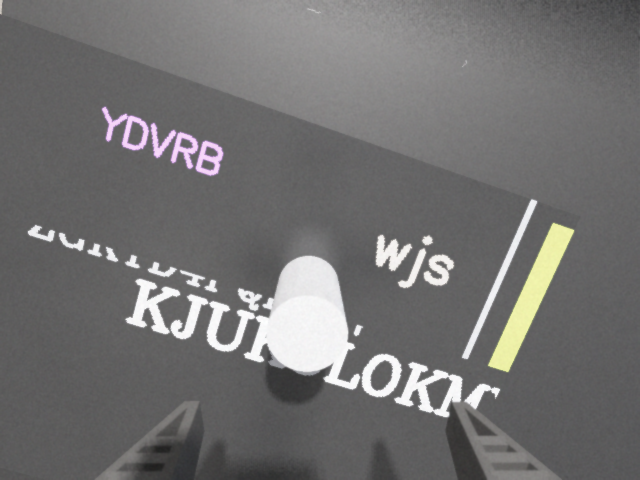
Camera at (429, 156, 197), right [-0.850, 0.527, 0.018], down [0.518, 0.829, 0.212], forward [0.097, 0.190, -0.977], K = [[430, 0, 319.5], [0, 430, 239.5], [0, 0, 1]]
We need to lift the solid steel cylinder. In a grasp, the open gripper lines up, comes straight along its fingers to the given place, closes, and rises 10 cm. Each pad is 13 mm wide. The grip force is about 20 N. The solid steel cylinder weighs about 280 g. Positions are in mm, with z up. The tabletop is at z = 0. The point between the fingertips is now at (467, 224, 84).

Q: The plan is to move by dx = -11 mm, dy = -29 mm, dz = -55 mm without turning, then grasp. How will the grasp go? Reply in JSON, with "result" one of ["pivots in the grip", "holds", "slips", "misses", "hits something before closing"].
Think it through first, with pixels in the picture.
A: Open fingertips: (216, 265) and (396, 266)
Their height above the table: 29 mm
Way in: clear.
The fingers overlap it by 29 mm from their tips.
Width at the pads: 28 mm
Once gripped, the pads press on it head-on.
Weight: about 280 g
Center of mass: (307, 306)
The pads can hold that.
Answer: {"result": "holds"}

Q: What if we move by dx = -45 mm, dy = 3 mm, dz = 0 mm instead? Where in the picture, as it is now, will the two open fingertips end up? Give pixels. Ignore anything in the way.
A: (338, 347) and (590, 348)

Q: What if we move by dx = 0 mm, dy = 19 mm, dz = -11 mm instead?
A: (243, 439) and (465, 439)
